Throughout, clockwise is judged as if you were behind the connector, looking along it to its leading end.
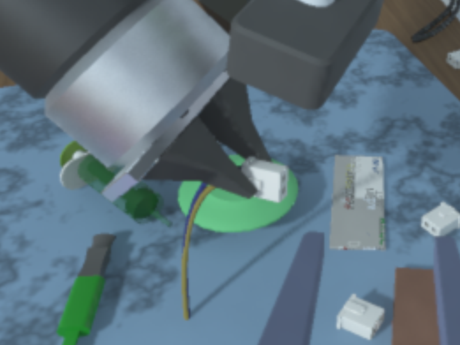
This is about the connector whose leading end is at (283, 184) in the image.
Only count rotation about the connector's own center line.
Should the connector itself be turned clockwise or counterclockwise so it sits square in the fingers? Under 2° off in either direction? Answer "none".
Clockwise
